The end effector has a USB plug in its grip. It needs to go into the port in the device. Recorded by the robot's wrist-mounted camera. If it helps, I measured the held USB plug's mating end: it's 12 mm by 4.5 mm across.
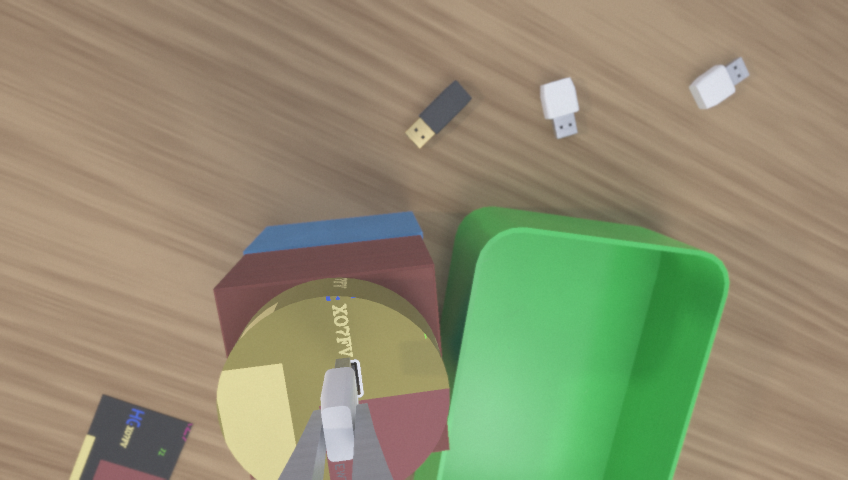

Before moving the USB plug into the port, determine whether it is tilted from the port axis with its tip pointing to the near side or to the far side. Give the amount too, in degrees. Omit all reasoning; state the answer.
0 degrees
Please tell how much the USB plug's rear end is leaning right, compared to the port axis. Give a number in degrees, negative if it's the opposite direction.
0
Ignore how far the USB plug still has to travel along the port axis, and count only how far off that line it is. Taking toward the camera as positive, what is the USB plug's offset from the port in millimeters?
8.5 mm
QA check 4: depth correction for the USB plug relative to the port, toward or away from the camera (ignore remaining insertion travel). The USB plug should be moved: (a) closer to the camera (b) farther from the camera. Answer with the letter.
b
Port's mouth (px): (351, 379)
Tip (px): (345, 375)
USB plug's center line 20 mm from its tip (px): (341, 410)
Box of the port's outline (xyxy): [341, 361, 361, 396]
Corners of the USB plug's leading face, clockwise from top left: (335, 358), (350, 356), (354, 391), (340, 393)
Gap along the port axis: 12.9 mm
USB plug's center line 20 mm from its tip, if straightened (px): (342, 411)
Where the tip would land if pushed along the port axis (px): (346, 356)
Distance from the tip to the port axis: 8.8 mm
